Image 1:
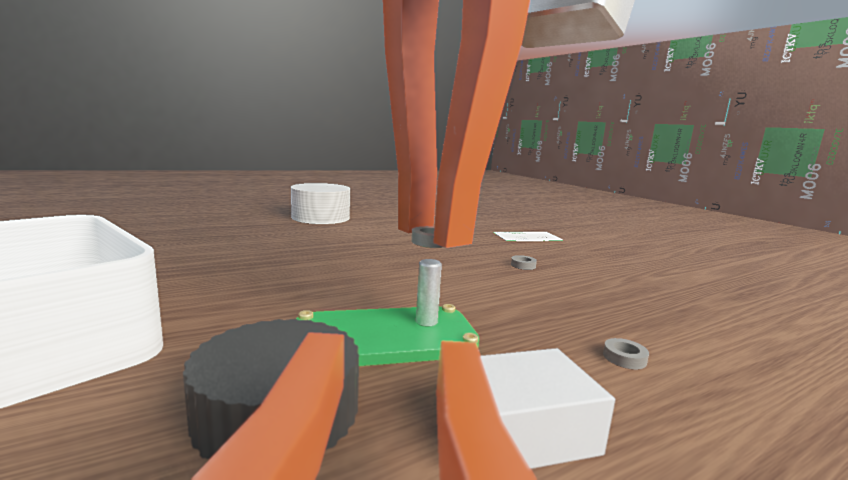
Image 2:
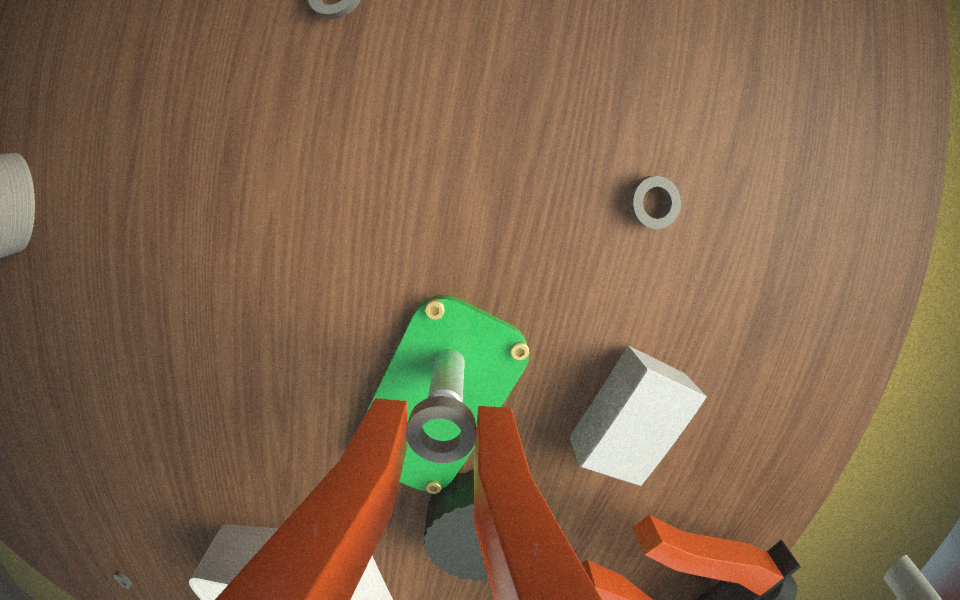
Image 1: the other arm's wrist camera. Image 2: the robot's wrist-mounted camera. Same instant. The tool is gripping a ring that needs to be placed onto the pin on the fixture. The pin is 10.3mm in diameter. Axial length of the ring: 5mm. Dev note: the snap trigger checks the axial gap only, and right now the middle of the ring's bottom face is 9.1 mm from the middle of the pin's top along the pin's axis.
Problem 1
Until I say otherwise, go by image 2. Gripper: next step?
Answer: It's lined up and straight, so guide it straight on.
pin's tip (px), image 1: x=430, y=261
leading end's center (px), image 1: x=431, y=242
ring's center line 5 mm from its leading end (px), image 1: x=432, y=231
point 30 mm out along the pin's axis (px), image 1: x=434, y=196
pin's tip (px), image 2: x=444, y=406
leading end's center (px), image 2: x=442, y=424
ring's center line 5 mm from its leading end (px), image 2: x=440, y=435
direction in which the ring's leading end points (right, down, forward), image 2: [0.01, -0.31, 0.95]
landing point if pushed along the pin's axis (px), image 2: x=444, y=406
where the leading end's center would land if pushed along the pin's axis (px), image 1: x=430, y=262
